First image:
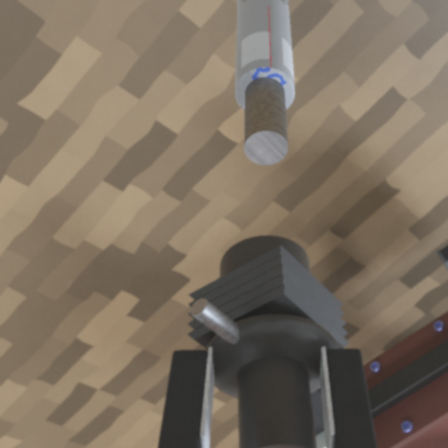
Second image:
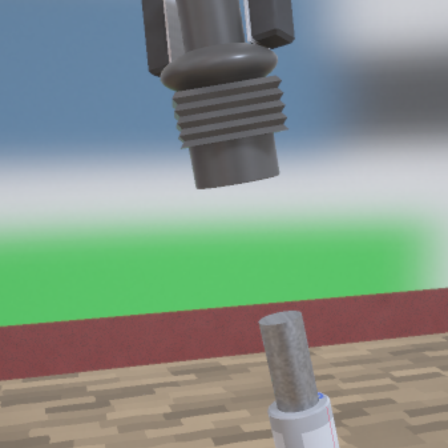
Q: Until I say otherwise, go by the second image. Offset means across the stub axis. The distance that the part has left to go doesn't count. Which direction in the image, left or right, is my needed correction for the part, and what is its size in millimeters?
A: Right, 3 mm

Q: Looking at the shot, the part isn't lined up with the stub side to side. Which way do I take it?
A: Right

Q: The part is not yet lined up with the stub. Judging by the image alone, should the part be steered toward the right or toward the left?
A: Toward the right

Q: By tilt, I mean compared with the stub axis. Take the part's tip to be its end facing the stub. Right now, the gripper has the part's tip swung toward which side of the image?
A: Left

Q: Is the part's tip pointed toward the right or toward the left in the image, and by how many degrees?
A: Toward the left, 2.6°

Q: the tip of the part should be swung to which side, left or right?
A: right

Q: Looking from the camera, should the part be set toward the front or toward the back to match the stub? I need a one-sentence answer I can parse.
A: It should be set toward the back.
